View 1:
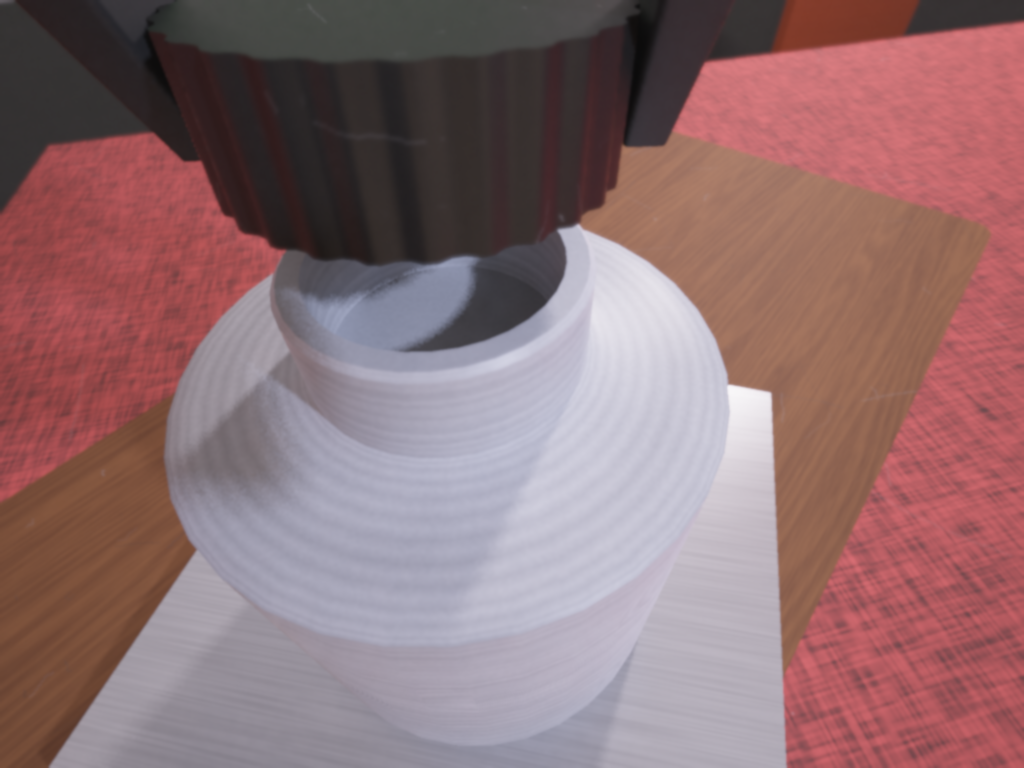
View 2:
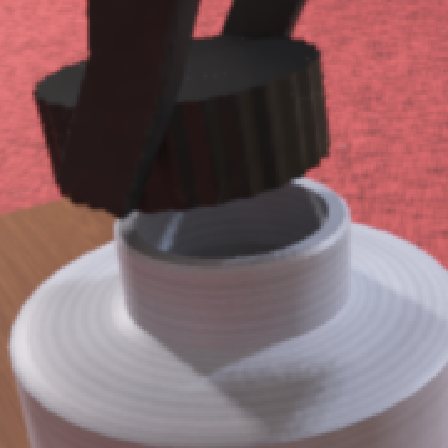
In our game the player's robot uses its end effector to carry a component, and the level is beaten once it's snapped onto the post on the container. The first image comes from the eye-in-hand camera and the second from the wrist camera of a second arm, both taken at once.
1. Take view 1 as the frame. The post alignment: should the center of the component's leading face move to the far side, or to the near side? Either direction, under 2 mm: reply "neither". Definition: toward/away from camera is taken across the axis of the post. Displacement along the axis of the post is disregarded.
near side
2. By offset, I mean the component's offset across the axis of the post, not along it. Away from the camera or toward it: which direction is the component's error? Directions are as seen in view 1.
Away from the camera.
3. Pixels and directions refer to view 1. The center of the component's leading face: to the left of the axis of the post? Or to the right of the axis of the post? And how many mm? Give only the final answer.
0.7 mm right
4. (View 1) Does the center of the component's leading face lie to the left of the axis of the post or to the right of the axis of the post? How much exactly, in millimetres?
0.7 mm right
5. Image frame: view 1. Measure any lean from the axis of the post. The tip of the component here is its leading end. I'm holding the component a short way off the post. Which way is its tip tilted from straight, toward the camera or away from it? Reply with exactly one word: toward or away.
toward
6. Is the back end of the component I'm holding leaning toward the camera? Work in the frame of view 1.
No.
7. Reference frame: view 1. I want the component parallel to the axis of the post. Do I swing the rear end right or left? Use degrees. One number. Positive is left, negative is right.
2.3
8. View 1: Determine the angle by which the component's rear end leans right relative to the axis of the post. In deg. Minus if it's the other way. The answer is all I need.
2.3
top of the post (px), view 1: (434, 257)
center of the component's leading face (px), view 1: (423, 161)
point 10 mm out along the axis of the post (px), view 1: (423, 194)
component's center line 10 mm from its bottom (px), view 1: (414, 83)
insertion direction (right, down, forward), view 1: [0.03, 0.65, 0.76]
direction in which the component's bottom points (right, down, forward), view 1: [0.00, 0.72, 0.70]
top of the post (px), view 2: (232, 214)
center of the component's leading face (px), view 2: (195, 160)
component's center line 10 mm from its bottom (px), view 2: (186, 111)
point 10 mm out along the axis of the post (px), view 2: (228, 168)
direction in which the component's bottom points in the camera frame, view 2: [0.10, 0.89, 0.45]
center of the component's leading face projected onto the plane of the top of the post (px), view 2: (200, 211)
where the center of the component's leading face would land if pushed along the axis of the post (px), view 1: (434, 230)
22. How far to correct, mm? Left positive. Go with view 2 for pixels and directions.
-6.4 mm
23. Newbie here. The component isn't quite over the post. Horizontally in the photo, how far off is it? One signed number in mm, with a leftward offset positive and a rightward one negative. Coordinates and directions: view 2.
+6.4 mm
